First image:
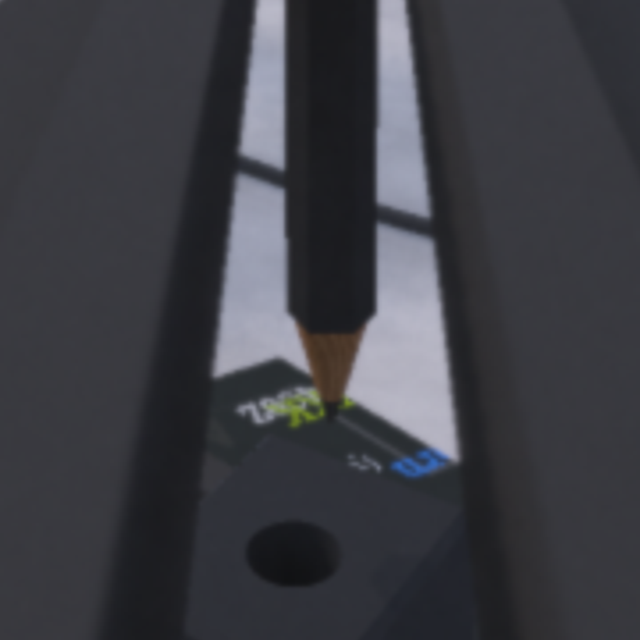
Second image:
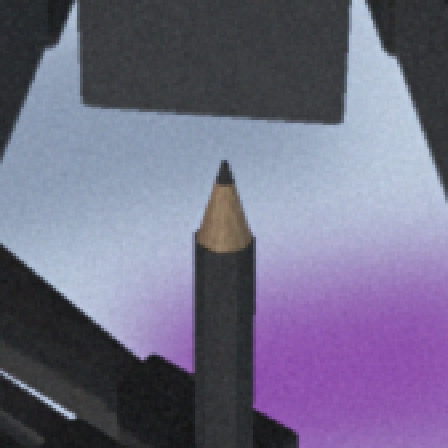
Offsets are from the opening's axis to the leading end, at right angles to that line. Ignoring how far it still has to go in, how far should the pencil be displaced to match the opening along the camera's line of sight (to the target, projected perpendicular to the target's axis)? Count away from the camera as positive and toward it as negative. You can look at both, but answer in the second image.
-3.3 mm
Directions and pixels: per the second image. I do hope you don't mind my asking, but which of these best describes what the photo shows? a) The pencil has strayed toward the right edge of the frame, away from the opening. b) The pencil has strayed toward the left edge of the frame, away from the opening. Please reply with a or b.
a
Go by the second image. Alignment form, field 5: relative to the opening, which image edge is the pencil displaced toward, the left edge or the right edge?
Right edge
